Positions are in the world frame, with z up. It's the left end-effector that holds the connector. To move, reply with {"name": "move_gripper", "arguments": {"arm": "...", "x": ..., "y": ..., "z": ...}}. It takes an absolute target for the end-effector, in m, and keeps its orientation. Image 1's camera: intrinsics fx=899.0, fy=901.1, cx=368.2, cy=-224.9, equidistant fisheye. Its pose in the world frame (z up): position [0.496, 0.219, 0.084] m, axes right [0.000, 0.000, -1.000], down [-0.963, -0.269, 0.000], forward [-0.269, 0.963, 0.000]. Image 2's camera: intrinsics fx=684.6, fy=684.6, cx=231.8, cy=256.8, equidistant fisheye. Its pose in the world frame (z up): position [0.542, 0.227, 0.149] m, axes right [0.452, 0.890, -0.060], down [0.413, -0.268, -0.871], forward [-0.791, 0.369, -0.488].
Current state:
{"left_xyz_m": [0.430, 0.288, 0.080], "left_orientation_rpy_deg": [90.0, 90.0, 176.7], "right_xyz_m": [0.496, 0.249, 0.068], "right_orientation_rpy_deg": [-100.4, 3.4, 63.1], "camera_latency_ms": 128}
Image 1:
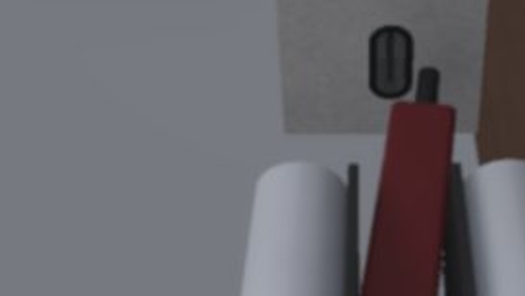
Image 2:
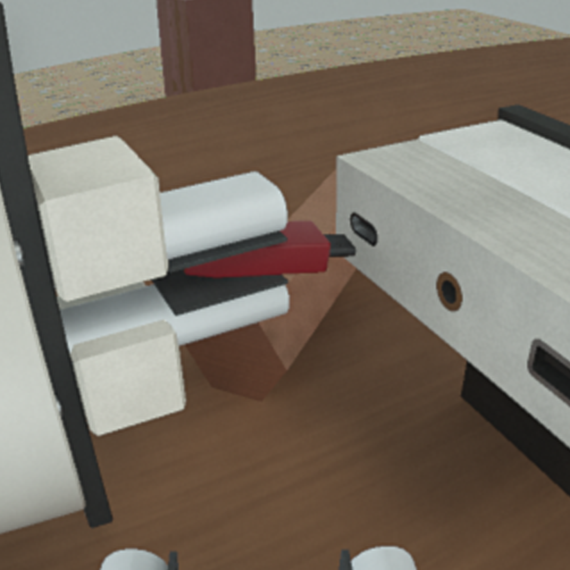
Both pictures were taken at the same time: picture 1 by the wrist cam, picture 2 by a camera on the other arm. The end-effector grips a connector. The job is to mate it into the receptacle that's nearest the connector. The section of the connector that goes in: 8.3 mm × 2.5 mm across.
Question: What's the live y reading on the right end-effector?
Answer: 0.249

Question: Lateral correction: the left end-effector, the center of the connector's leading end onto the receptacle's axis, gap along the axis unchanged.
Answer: {"name": "move_gripper", "arguments": {"arm": "left", "x": 0.432, "y": 0.288, "z": 0.084}}
